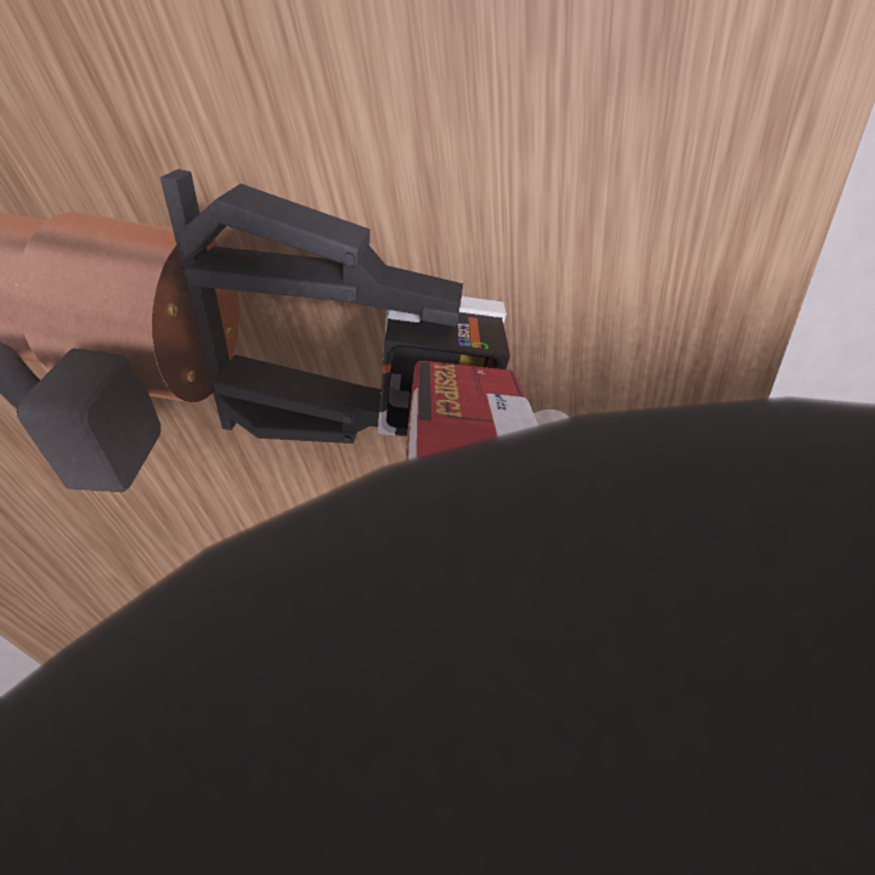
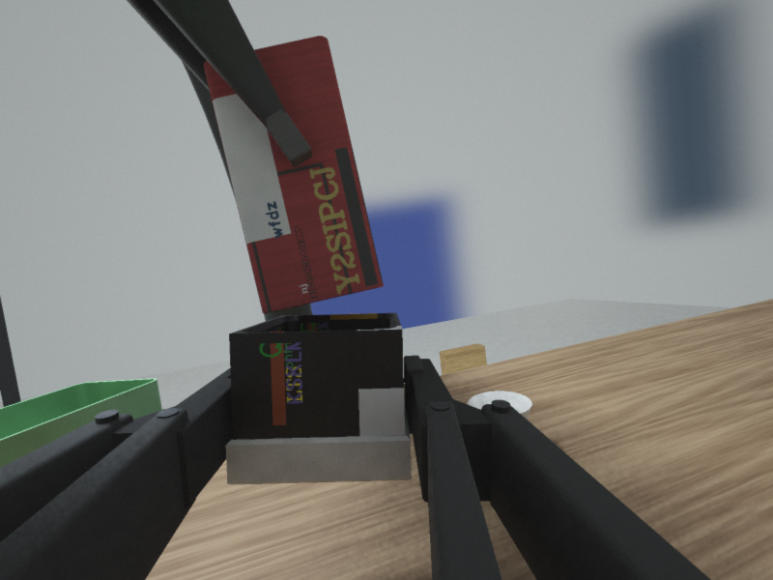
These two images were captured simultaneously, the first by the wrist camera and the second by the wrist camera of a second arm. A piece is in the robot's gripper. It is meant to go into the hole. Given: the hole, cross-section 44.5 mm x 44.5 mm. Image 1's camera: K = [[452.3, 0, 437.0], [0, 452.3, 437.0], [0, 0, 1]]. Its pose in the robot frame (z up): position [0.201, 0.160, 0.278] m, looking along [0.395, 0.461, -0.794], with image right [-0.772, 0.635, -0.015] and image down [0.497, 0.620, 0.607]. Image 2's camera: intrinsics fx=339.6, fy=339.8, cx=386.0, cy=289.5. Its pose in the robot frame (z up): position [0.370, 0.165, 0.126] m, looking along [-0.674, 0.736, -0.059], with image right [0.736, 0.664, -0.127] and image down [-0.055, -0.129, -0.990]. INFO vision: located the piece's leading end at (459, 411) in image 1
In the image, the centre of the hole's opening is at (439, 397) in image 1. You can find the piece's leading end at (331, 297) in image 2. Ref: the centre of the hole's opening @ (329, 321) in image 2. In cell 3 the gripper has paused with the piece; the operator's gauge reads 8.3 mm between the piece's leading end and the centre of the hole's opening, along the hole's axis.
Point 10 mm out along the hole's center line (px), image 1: (439, 412)
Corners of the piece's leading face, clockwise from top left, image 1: (415, 359), (518, 370), (498, 455), (405, 447)
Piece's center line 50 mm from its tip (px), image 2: (302, 172)
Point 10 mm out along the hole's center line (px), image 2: (329, 293)
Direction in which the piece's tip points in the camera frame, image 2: [0.22, 0.97, 0.03]
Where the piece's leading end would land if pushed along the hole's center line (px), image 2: (332, 318)
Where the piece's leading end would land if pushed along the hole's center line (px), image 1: (459, 398)

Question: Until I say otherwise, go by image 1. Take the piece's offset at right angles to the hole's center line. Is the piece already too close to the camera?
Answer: No

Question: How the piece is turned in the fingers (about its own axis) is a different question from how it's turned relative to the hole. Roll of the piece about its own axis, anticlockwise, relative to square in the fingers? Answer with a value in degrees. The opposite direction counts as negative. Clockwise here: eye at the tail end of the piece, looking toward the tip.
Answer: -7

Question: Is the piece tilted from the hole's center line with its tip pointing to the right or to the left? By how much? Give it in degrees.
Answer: Left, 2 deg

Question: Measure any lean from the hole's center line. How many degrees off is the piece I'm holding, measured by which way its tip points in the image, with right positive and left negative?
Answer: -2°

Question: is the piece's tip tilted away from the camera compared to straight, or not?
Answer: yes

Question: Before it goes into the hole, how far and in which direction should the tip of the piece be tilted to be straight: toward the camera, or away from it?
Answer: 11° toward the camera

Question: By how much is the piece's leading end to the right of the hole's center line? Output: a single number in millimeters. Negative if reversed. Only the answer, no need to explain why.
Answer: 8.7

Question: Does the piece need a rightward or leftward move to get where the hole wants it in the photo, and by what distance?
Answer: Leftward, 8.7 mm

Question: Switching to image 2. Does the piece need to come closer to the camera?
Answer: Yes.
